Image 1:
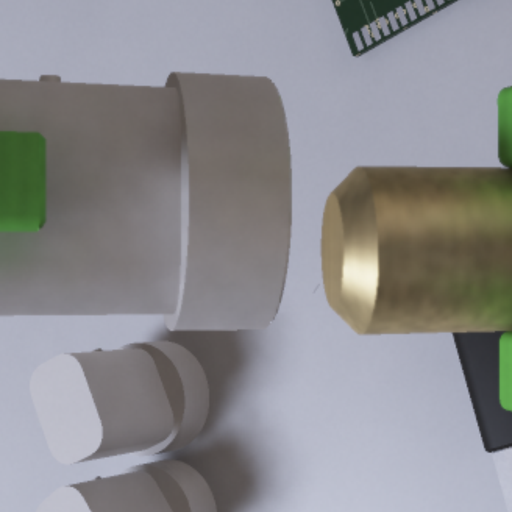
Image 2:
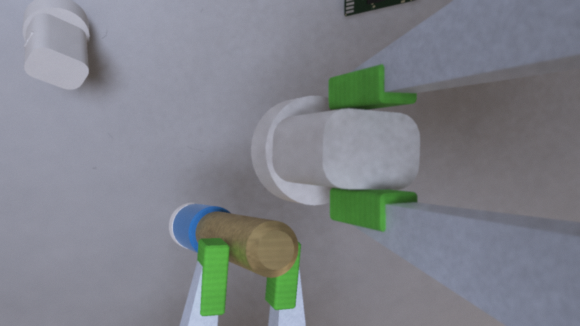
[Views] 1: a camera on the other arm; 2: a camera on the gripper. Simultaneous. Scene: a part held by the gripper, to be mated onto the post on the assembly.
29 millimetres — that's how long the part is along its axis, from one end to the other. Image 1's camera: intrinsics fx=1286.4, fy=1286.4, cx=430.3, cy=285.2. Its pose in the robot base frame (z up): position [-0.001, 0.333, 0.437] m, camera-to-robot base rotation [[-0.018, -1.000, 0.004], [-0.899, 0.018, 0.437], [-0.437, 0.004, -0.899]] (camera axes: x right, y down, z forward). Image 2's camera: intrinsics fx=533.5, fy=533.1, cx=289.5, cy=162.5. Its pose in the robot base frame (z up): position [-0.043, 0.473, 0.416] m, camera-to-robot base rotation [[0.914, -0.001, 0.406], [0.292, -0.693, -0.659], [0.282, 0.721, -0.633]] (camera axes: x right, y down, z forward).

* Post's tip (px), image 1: (332, 250)
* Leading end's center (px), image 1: (264, 203)
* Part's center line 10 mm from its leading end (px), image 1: (152, 201)
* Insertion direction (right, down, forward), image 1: [0.96, -0.02, 0.27]
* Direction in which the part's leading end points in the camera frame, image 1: [0.95, 0.00, 0.32]
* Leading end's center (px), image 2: (298, 150)
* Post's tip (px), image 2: (276, 250)
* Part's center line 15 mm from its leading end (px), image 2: (331, 150)
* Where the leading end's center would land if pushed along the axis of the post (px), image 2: (295, 151)
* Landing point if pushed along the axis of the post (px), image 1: (283, 203)

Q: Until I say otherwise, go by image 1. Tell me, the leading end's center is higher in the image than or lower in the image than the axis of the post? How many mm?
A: 3.8 mm higher

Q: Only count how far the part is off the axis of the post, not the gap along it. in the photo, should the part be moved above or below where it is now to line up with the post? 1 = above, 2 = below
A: 2

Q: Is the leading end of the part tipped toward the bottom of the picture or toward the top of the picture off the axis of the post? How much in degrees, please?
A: 1° down

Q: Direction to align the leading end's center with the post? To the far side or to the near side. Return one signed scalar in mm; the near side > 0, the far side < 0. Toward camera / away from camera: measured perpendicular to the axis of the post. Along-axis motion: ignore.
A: 21.9

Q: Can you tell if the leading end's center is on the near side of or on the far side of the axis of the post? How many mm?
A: 21.9 mm to the far side

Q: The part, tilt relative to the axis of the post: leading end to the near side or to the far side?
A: Far side

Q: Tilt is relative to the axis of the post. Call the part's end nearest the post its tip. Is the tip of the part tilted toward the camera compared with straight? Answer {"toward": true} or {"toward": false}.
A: {"toward": false}

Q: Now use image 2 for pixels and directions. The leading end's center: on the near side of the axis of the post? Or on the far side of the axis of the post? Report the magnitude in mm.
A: 3.1 mm to the far side

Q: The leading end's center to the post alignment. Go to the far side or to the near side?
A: Near side
